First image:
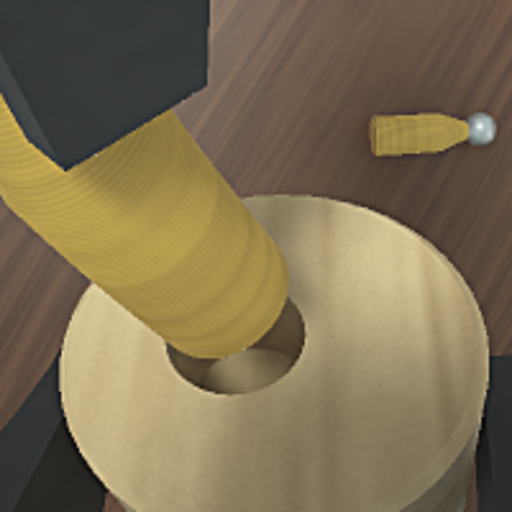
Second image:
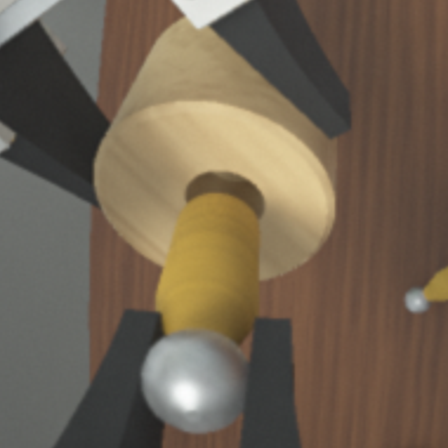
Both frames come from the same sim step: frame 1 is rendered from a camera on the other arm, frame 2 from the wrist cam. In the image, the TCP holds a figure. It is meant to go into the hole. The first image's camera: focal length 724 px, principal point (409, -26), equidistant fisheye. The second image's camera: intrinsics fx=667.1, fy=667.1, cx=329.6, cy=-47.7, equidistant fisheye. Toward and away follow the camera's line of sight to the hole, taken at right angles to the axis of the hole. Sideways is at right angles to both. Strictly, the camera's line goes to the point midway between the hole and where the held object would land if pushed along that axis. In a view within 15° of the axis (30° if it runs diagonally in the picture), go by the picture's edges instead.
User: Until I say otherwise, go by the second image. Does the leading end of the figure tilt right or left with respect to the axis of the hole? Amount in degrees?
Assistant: left, 2°
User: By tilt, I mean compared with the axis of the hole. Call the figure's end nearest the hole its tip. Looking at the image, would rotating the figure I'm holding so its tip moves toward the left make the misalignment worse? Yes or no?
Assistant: Yes
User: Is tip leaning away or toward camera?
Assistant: away
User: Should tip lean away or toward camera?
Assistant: toward
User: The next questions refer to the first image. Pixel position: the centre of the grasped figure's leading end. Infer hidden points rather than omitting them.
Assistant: (221, 292)
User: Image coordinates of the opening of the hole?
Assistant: (234, 334)
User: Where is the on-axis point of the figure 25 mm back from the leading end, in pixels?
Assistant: (101, 167)
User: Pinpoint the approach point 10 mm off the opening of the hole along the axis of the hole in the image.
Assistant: (220, 286)
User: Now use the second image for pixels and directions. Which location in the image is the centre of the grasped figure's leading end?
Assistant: (218, 229)
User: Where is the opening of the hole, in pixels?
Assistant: (224, 201)
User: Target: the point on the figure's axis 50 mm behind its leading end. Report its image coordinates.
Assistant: (196, 384)
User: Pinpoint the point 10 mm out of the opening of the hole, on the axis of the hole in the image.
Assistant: (217, 233)
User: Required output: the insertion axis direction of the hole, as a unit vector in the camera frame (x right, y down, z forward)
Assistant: [0.03, -0.36, 0.93]
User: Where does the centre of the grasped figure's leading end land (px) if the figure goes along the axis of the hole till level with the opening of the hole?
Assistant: (224, 201)
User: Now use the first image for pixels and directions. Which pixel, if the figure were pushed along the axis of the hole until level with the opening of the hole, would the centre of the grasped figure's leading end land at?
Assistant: (234, 334)
